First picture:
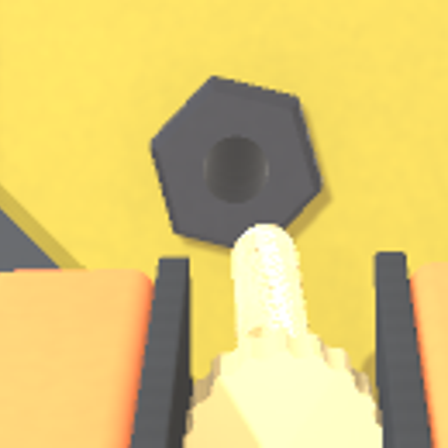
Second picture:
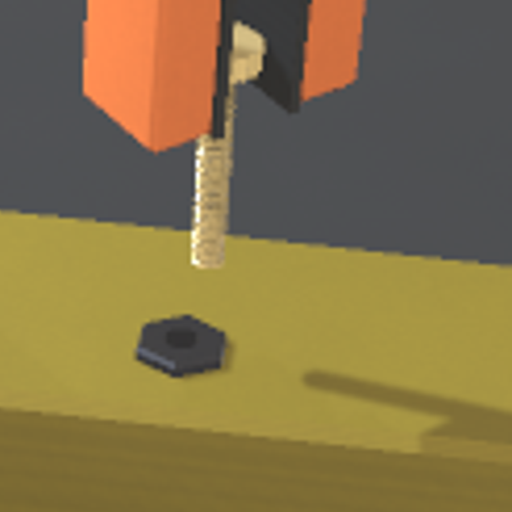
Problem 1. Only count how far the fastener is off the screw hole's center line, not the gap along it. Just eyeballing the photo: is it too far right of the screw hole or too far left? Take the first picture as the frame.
It's too far right.

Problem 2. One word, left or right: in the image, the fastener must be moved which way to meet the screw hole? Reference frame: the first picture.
left

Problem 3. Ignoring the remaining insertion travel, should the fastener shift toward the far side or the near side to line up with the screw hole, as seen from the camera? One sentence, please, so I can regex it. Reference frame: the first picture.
It should shift toward the near side.

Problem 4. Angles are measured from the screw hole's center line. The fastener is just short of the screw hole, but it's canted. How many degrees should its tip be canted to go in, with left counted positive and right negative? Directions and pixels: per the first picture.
-2°

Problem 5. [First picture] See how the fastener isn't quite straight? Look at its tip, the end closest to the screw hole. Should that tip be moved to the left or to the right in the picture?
Right
